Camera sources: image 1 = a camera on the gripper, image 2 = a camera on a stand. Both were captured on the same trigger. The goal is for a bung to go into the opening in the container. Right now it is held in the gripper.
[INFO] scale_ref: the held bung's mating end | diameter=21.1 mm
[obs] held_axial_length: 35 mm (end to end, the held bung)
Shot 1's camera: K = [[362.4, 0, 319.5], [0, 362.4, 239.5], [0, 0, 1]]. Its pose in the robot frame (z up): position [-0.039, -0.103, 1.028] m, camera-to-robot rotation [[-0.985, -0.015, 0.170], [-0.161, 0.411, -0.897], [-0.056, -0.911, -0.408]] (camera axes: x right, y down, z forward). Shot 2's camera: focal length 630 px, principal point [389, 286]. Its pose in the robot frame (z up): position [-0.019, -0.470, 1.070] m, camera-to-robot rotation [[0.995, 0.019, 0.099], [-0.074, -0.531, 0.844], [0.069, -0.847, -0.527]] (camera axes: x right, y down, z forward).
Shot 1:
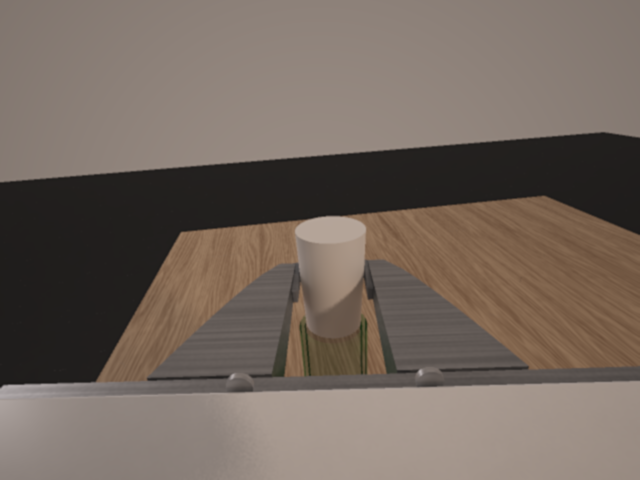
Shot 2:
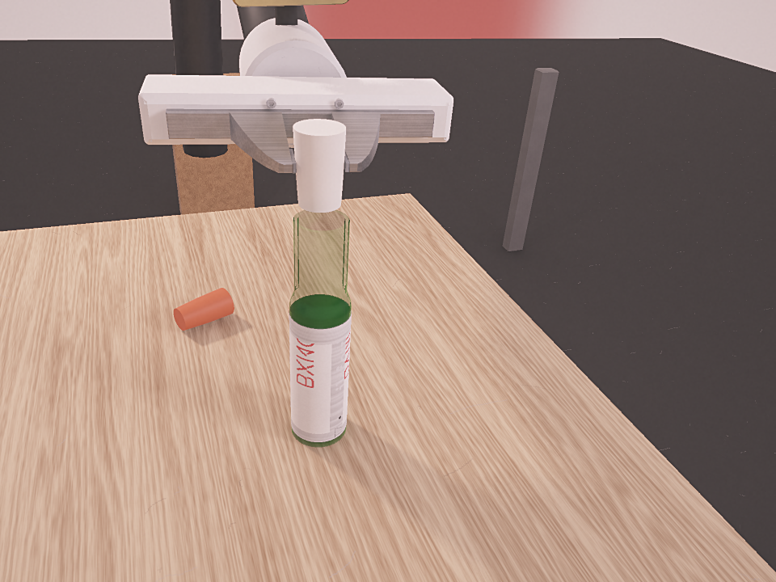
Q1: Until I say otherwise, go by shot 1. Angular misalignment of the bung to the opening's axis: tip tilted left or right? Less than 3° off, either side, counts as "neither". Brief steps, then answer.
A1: Tip at [333, 320]
30 mm back along its center line: [330, 243]
If it were straight, that would be at [329, 243]
The difference has a component of 1.1 px right
At about 3.11 px/mm, that's 1.1 / 3.11 = 0.4 mm
Its rear end leans asin(0.4 / 30) = 1° that way, so its tip points left
=> neither
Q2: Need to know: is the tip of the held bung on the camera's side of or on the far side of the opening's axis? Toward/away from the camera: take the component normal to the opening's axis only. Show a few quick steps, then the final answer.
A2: Shot 1: tip at [333, 320], opening at [333, 324]
Shot 2: tip at [319, 203], opening at [321, 219]
Let g be the gap along the axis, d the offset away from shot 1's camera, and s the offset to the right in shot 1
s ≈ 0.2 mm
In shot 1 it looks 1.2 mm out along the axis: 0.8 g + 0.6 d = 1.2
In shot 2 it looks 7.3 mm out along the axis: 0.9 g - 0.44 d - 0.07 s = 7.3
Solving: g = 5.5 mm, d = -5.3 mm
=> camera's side
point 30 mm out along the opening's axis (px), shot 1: [329, 252]
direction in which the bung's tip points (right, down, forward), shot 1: [0.04, 0.91, 0.41]
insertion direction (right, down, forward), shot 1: [0.06, 0.91, 0.41]
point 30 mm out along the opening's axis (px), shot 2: [322, 156]
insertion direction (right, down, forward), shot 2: [-0.07, 0.85, 0.53]
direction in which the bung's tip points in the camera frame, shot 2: [-0.06, 0.85, 0.53]
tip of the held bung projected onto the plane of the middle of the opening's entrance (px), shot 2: [319, 214]
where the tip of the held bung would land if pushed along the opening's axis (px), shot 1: [334, 333]
